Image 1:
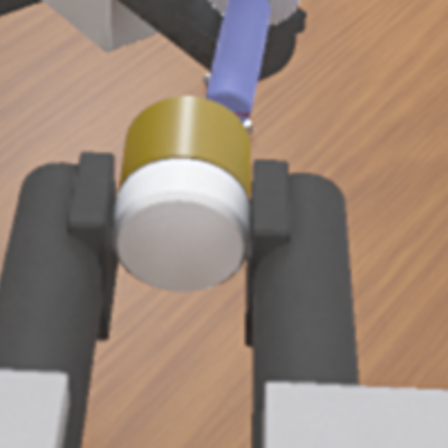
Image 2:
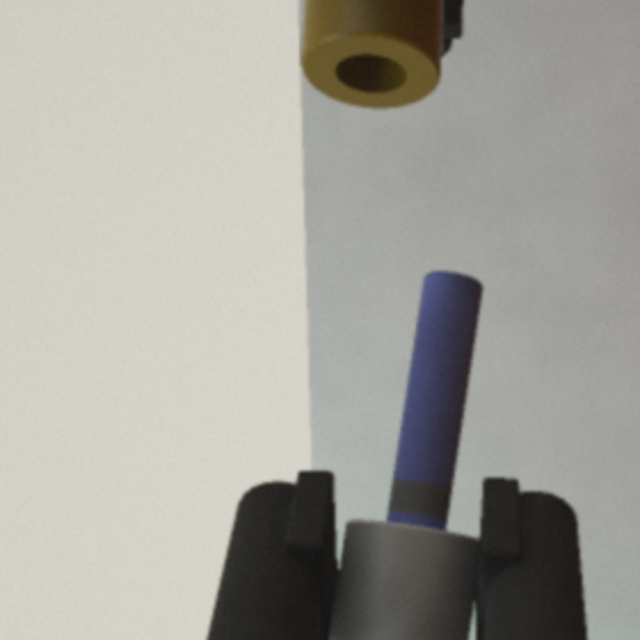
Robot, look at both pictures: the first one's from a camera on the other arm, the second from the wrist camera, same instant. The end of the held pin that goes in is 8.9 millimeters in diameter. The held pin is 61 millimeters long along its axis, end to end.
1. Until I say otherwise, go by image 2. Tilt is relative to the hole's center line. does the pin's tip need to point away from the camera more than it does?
yes
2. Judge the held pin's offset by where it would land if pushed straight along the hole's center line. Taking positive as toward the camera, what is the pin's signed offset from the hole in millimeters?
-5.7 mm
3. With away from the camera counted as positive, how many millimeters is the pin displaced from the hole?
5.7 mm
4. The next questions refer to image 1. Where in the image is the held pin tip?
(227, 110)
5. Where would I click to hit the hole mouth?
(187, 146)
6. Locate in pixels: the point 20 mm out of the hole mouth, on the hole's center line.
(193, 75)
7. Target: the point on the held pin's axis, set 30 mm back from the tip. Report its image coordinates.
(248, 10)
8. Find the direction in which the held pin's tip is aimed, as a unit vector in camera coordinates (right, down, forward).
[-0.15, 0.74, -0.65]
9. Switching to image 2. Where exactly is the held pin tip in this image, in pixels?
(454, 279)
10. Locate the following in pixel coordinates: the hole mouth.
(371, 74)
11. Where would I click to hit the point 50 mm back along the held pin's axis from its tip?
(402, 616)
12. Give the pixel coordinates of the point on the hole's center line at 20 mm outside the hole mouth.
(364, 204)
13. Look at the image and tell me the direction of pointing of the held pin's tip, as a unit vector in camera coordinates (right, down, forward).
[0.15, -0.99, 0.04]
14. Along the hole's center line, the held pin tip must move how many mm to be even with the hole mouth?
28.1 mm
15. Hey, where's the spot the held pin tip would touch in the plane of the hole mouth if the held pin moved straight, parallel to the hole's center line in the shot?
(460, 100)
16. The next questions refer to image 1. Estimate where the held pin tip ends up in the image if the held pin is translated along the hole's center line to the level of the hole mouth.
(223, 210)
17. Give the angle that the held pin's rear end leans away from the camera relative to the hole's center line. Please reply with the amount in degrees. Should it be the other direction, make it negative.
-7
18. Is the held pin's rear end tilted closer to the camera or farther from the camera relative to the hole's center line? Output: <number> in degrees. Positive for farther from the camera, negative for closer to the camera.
-7
